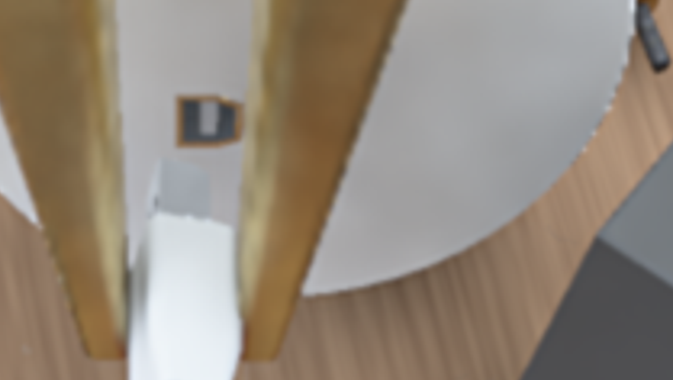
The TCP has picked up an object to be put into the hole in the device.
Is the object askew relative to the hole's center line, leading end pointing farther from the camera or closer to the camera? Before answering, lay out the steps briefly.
If it were straight, the object would be seen about 51° from end-on
It's seen about 48° from end-on
Its tail end leans 51 - 48 = 3° closer to the camera, so its leading end points farther from the camera
Answer: farther
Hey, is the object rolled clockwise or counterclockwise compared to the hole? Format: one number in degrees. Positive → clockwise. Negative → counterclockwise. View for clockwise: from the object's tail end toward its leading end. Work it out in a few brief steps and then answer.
Across its leading end, its midline runs from [152, 177] to [204, 186]
Matched to the hole, that would run from [151, 182] to [204, 181]
So it's rolled about 14° clockwise
Answer: +14
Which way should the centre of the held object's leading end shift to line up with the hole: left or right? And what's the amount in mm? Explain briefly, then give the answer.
Leading end at [178, 182], hole at [209, 122]
Gap along the axis ≈ 13.9 mm
Pushed straight in, it lands at [179, 98]
Its miss has a component of 30.2 px left
Scale that way ≈ 7.03 px/mm
Offset = 30.2 / 7.03 = 4.3 mm
Answer: 4.3 mm right
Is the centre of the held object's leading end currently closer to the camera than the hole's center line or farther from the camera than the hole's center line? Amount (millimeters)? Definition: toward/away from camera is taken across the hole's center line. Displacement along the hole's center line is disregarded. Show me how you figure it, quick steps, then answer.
Leading end at [178, 182], hole at [209, 122]
Gap along the axis ≈ 13.9 mm
Pushed straight in, it lands at [179, 98]
Its miss has a component of 24.0 px closer to the camera
Scale that way ≈ 5.27 px/mm
Offset = 24.0 / 5.27 = 4.6 mm
Answer: 4.6 mm closer
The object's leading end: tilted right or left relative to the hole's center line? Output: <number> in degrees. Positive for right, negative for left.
-2
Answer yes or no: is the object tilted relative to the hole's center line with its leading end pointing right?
no
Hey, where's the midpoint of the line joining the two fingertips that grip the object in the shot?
[181, 331]
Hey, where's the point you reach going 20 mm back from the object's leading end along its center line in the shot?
[182, 304]
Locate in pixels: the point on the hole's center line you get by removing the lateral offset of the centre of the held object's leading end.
[209, 204]
